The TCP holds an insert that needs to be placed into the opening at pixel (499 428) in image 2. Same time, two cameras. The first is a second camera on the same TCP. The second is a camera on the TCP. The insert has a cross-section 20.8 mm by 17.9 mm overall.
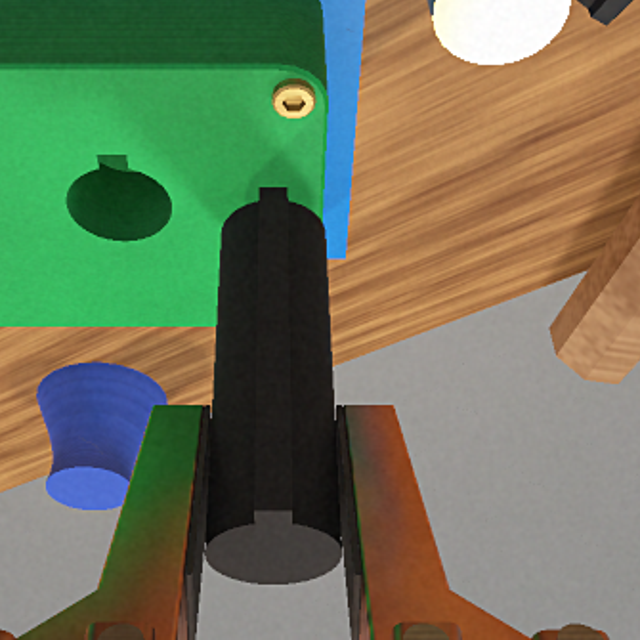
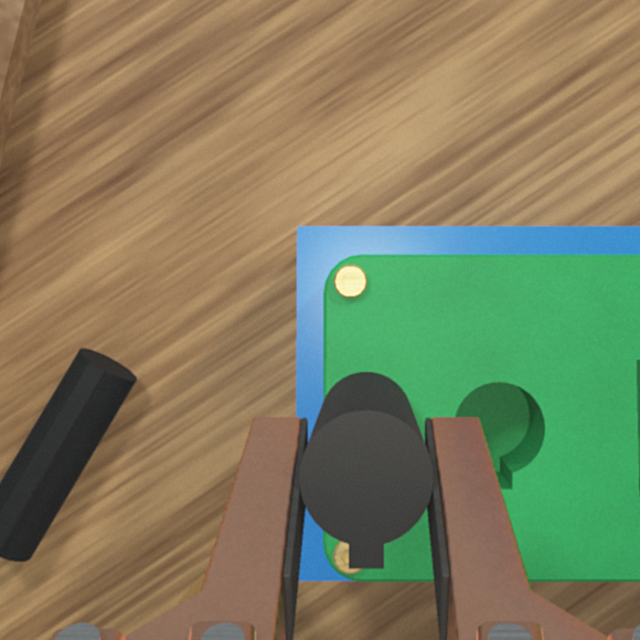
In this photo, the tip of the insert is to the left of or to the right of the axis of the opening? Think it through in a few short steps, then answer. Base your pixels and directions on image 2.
Leading end at [366, 418], opening at [499, 428]
Gap along the axis ≈ 4.7 mm
Pushed straight in, it lands at [366, 414]
Its miss has a component of 133.1 px to the left
Scale that way ≈ 5.02 px/mm
Offset = 133.1 / 5.02 = 26.5 mm
=> Left
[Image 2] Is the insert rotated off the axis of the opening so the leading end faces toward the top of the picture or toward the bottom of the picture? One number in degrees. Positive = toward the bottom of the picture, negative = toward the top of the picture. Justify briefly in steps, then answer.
Leading end at [366, 418]
50 mm back along its center line: [366, 468]
If it were straight, that would be at [366, 468]
The difference has a component of 0.0 px toward the bottom of the picture
At about 7.23 px/mm, that's 0.0 / 7.23 = 0.0 mm
Its back end leans asin(0.0 / 50) = 0° that way
=> 0
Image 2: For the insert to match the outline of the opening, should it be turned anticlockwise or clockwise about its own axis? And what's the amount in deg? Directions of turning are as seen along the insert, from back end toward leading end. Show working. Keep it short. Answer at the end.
Across its leading end, its midline runs from [320, 418] to [412, 418]
Matched to the opening, that would run from [320, 418] to [412, 418]
So it's rolled about 0°
=> 0°
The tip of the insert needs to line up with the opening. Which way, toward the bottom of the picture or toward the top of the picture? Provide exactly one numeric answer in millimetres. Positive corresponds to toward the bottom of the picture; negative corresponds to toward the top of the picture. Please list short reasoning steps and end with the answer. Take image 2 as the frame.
Leading end at [366, 418], opening at [499, 428]
Gap along the axis ≈ 4.7 mm
Pushed straight in, it lands at [366, 414]
Its miss has a component of 13.4 px toward the top of the picture
Scale that way ≈ 5.09 px/mm
Offset = 13.4 / 5.09 = 2.6 mm
=> 2.6
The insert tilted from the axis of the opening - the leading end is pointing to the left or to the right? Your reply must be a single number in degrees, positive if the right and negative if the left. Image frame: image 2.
0
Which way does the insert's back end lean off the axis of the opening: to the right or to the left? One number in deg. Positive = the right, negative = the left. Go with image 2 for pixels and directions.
0
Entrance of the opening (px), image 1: [119, 205]
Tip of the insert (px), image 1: [273, 236]
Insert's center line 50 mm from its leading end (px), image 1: [273, 509]
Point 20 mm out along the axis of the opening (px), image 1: [105, 296]
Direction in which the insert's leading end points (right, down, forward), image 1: [0.00, -0.70, 0.71]
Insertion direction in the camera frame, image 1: [0.00, -0.70, 0.71]
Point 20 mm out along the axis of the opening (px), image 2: [515, 445]
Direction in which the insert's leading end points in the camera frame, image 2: [0.00, 0.07, 1.00]
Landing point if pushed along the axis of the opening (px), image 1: [273, 216]
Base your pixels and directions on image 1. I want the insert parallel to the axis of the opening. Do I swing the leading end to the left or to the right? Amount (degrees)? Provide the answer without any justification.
0°
